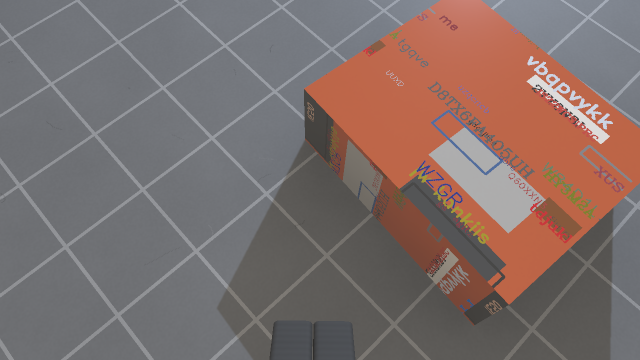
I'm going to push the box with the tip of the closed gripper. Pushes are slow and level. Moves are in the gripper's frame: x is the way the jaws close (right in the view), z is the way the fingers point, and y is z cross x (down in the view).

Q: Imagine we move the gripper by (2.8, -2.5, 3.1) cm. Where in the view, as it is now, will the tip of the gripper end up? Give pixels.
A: (424, 180)

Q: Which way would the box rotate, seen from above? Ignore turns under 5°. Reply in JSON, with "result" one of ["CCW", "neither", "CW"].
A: {"result": "neither"}
